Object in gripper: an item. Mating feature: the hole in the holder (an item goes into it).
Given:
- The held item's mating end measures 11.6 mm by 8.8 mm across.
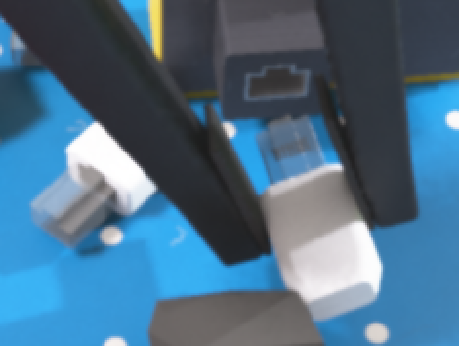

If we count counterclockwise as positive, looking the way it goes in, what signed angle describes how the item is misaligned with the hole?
18°
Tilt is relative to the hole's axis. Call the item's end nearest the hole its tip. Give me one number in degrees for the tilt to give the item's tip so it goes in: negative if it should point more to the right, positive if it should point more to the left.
-7°
